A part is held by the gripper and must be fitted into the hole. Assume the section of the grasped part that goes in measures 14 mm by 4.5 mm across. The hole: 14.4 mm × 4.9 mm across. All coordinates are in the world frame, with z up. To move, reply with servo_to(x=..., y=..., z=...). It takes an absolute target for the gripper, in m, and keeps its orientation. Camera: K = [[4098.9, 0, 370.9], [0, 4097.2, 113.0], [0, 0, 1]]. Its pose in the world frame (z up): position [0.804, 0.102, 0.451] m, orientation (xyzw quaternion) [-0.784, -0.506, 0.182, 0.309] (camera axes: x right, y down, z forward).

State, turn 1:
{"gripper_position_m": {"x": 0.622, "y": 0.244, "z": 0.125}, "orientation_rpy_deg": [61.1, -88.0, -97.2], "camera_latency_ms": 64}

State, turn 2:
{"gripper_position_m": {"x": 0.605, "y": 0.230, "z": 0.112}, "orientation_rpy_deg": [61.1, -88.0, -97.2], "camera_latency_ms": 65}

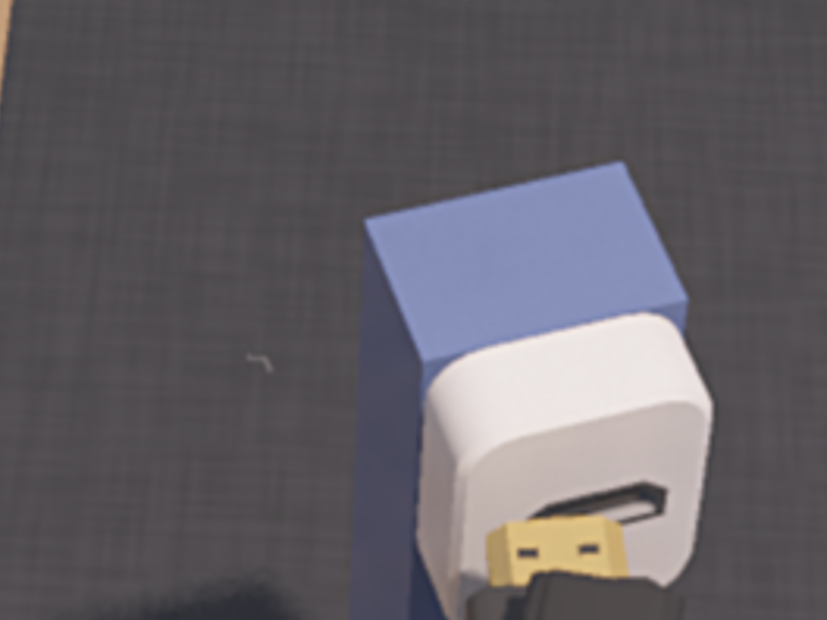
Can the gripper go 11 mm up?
servo_to(x=0.605, y=0.230, z=0.123)

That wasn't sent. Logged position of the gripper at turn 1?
{"x": 0.622, "y": 0.244, "z": 0.125}
